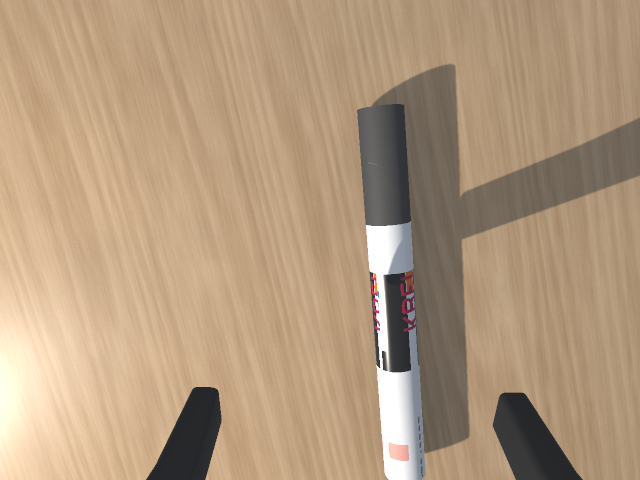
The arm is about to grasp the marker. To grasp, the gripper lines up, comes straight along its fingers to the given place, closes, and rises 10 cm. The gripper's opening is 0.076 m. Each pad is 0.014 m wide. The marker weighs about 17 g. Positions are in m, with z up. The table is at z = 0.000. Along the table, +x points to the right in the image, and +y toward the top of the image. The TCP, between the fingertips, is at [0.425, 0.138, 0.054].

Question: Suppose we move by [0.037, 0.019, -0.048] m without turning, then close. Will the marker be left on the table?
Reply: No

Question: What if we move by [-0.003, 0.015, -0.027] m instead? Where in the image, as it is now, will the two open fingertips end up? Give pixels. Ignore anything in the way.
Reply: [228, 320] and [460, 324]

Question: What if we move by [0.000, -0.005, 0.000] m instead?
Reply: [220, 422] and [494, 427]

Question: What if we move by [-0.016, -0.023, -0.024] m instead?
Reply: [193, 429] and [418, 433]

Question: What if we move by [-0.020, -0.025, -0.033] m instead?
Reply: [186, 420] and [399, 424]

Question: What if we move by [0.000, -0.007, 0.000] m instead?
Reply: [221, 430] and [494, 435]

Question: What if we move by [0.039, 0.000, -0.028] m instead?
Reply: [354, 362] and [581, 366]

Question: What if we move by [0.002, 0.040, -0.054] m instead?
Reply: [255, 232] and [455, 235]
